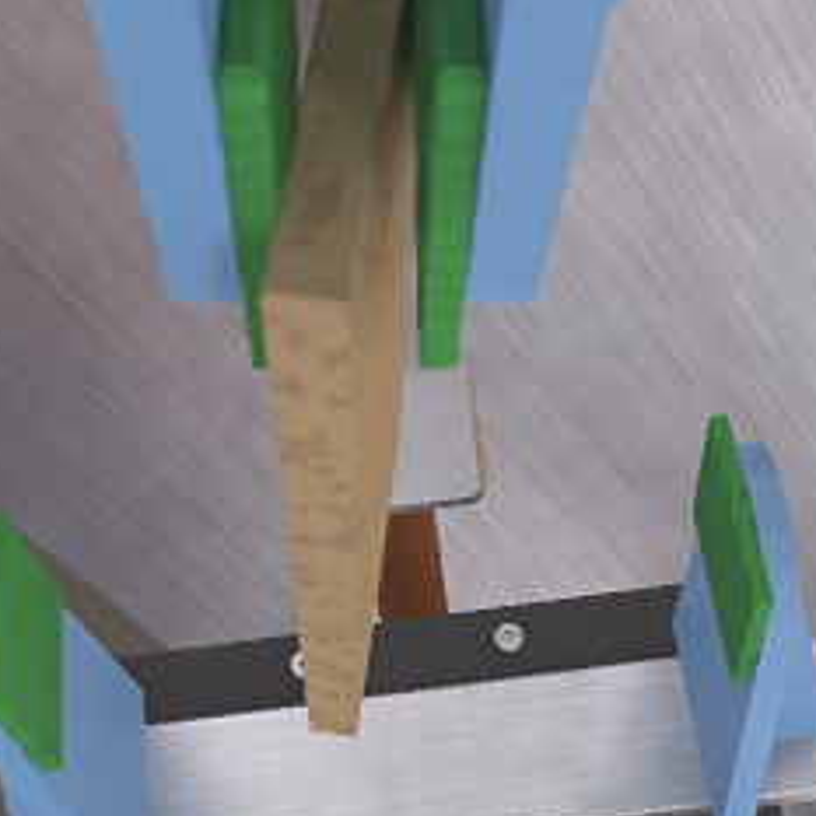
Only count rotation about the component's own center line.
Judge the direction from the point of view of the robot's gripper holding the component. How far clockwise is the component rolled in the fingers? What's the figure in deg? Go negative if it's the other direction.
8
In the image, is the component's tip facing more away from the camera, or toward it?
away
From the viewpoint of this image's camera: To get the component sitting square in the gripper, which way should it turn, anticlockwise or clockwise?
anticlockwise
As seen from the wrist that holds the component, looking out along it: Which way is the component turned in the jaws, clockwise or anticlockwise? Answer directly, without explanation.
clockwise
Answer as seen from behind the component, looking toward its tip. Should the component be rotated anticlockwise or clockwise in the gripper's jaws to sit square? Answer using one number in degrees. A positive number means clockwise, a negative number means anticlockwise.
-8
